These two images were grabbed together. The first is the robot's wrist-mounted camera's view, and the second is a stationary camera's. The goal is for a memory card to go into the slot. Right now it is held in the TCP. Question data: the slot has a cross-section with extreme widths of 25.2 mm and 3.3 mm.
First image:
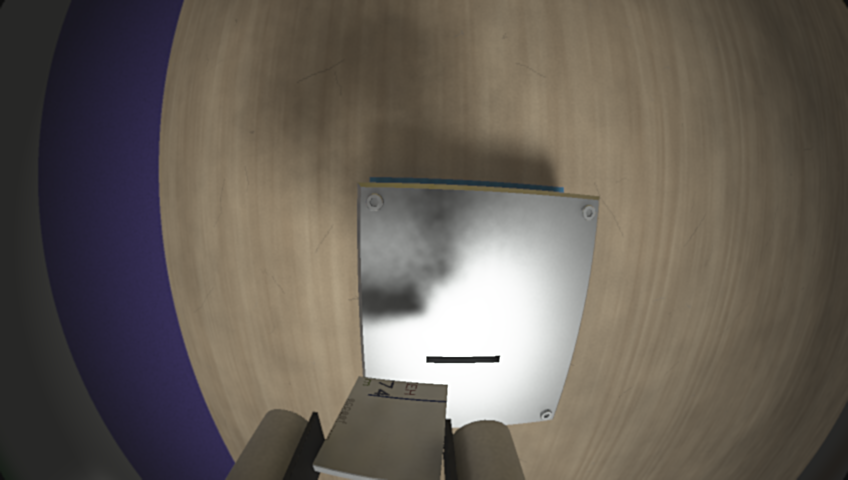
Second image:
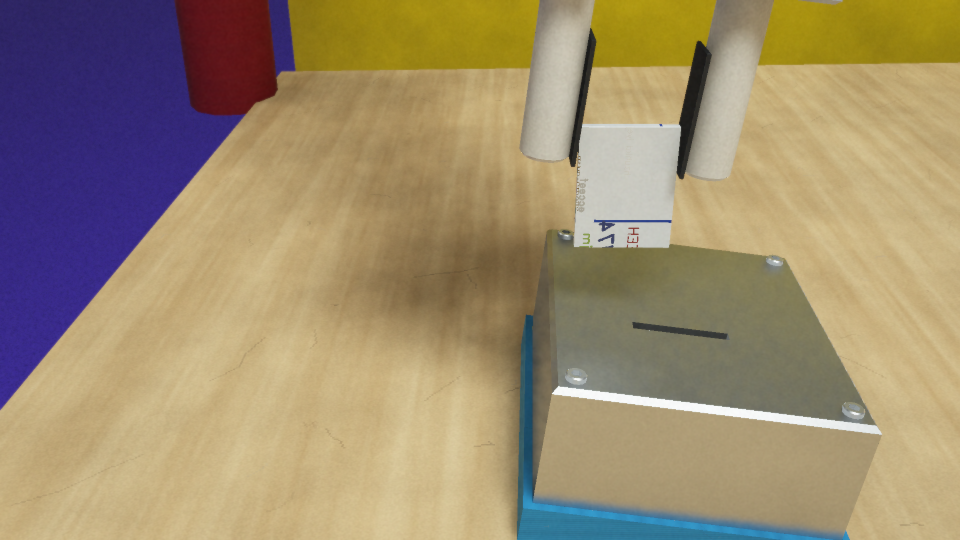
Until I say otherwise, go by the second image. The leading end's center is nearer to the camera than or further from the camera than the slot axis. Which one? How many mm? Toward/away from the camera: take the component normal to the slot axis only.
0.8 mm further
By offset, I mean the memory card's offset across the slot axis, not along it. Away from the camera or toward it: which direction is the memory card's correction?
Toward the camera.
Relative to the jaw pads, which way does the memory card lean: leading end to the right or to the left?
right
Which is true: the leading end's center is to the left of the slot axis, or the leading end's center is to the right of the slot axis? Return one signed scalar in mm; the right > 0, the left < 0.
-19.4
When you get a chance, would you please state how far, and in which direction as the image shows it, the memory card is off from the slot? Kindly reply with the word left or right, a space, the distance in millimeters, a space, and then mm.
left 19.4 mm
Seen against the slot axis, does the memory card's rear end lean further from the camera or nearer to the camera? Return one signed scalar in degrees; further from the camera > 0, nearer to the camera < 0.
-2
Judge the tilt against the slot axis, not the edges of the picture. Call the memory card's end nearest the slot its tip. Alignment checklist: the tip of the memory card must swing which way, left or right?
left
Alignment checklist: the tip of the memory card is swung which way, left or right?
right
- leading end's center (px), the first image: [402, 383]
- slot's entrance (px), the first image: [463, 359]
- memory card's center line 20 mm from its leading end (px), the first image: [386, 437]
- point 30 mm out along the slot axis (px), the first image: [477, 423]
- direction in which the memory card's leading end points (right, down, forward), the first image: [0.11, -0.19, 0.98]
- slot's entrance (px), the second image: [680, 330]
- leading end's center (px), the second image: [620, 246]
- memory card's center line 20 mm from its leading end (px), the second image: [626, 172]
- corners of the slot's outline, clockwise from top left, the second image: [632, 321], [727, 333], [730, 340], [633, 328]
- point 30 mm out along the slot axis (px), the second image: [706, 226]
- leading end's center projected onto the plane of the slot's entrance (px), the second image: [607, 312]
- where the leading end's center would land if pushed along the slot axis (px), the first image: [406, 346]
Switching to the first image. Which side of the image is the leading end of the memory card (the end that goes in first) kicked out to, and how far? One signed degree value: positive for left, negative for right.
-6°
